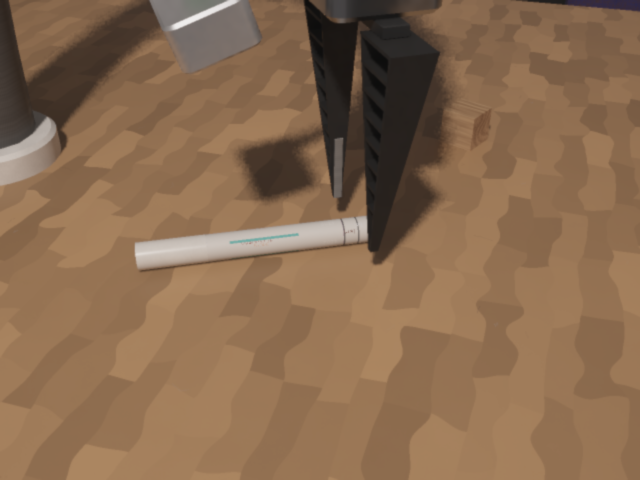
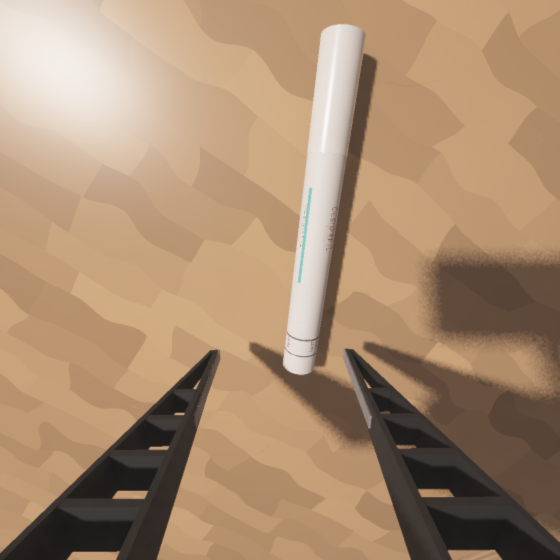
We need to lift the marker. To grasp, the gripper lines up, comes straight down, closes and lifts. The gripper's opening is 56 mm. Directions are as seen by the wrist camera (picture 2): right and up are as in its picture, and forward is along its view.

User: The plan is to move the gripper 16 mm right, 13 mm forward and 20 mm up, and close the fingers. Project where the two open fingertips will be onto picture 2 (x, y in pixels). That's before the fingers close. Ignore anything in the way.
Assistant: (256, 307) and (368, 306)

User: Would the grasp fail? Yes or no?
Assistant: No

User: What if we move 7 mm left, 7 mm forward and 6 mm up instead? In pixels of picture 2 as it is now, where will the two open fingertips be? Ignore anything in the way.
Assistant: (208, 338) and (325, 337)
